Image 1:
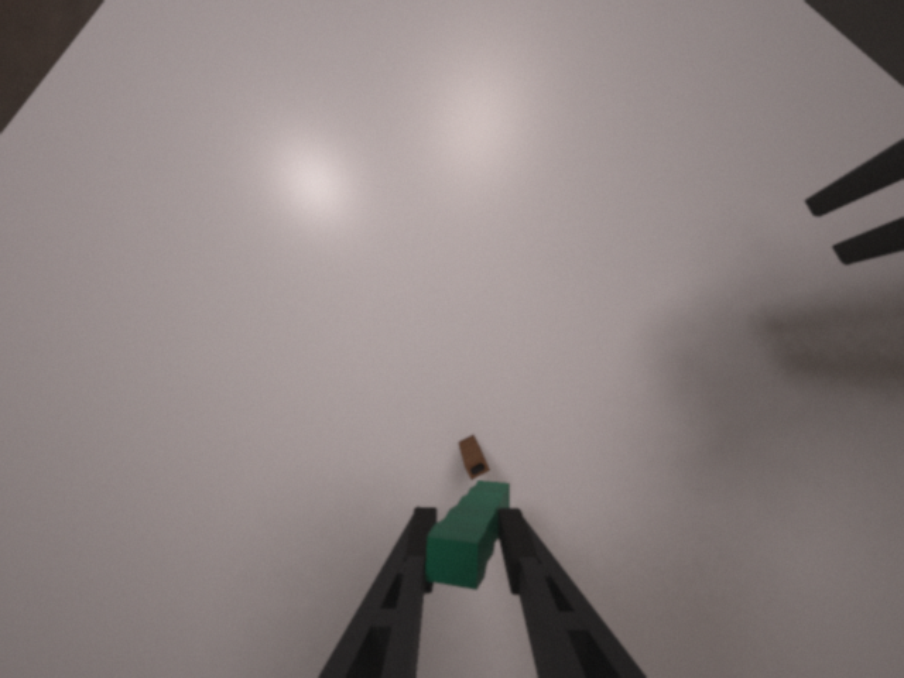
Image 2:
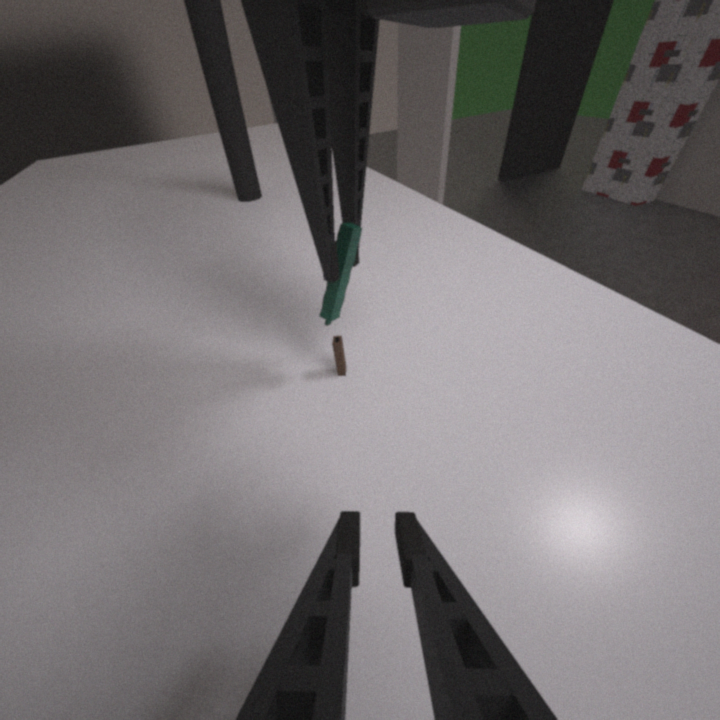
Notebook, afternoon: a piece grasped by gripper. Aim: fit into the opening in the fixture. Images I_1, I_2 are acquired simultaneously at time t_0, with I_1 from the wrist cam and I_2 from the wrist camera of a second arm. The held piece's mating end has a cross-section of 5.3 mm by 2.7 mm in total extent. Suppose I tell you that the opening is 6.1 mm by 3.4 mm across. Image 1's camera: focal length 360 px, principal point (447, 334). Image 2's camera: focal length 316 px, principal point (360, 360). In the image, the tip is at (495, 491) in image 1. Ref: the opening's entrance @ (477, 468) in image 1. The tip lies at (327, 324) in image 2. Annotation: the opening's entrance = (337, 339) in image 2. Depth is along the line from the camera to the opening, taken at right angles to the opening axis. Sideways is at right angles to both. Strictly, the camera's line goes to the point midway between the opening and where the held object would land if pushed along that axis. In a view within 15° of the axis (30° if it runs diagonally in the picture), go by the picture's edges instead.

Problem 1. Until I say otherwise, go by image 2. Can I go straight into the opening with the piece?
Not yet. Swing the piece's rear end 21° left and 7° closer to the camera, pivoting on its tip. Twist it 28° counterclockwise, as seen from its rear end. Shift the piece 4 mm right and 2 mm farther from the camera. Then slide it straight in.
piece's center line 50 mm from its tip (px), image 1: (463, 542)
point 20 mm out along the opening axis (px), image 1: (485, 491)
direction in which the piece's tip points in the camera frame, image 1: [0.27, 0.19, 0.95]
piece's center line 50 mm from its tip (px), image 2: (346, 245)
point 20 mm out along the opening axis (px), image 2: (332, 315)
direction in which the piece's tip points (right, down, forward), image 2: [-0.26, 0.80, 0.54]
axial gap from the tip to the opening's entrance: 16 mm
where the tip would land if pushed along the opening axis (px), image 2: (331, 342)
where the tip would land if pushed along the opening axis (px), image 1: (488, 473)
